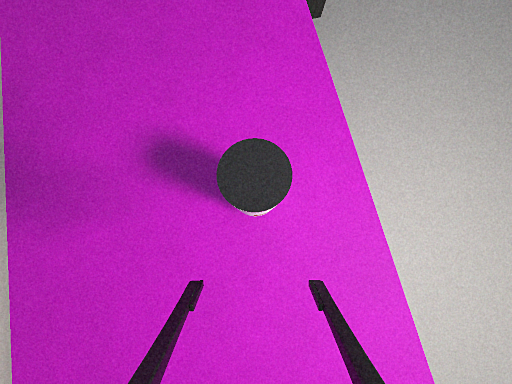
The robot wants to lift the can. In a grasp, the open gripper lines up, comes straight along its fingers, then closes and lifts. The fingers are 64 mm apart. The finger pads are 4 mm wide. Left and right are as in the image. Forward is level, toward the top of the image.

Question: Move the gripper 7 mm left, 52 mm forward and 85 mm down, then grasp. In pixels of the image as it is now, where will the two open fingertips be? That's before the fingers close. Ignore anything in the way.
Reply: (220, 208) and (278, 208)

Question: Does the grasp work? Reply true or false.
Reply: false

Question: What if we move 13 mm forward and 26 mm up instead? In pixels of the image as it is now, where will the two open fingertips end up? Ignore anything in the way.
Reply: (190, 271) and (321, 270)

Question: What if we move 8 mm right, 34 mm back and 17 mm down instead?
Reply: (220, 327) and (315, 327)
